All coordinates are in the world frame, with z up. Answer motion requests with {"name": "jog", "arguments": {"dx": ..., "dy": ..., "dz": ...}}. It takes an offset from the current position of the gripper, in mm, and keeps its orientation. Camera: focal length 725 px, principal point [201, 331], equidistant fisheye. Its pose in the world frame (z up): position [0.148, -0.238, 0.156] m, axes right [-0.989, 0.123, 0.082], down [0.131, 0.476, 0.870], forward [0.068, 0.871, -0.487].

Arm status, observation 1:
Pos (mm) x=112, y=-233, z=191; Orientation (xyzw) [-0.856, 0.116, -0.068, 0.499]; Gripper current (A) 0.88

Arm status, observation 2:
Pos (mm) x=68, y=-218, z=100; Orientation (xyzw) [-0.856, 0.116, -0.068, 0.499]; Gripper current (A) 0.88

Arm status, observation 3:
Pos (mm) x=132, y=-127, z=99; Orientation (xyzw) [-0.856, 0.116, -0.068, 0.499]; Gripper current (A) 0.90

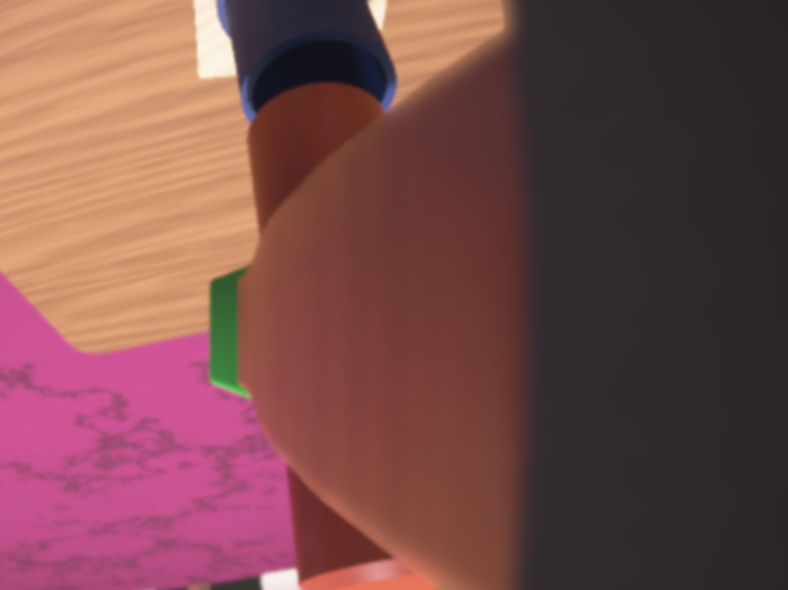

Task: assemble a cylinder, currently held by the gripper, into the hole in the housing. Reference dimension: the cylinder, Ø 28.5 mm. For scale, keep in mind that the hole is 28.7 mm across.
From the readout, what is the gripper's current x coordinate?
132 mm
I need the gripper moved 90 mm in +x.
{"name": "jog", "arguments": {"dx": 90, "dy": 0, "dz": 0}}
